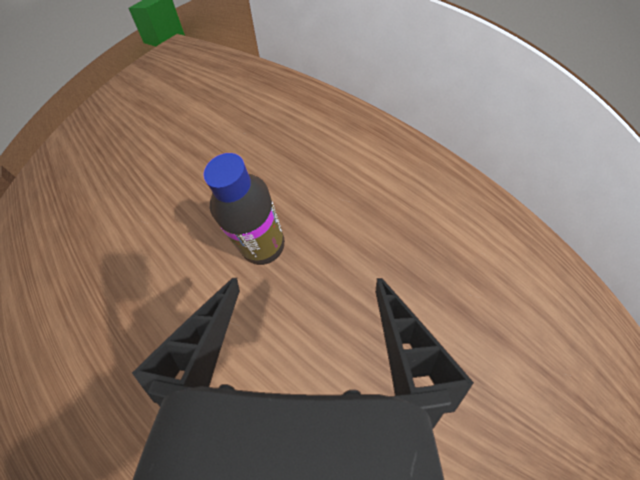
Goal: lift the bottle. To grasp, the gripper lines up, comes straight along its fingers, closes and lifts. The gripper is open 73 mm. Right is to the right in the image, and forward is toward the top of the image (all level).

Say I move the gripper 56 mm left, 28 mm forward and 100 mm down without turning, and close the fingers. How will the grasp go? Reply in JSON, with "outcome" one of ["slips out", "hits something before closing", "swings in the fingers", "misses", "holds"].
{"outcome": "misses"}

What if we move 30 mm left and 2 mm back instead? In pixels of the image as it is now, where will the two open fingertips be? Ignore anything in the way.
(189, 286) and (318, 289)

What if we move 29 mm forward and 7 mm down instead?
(246, 240) and (370, 239)
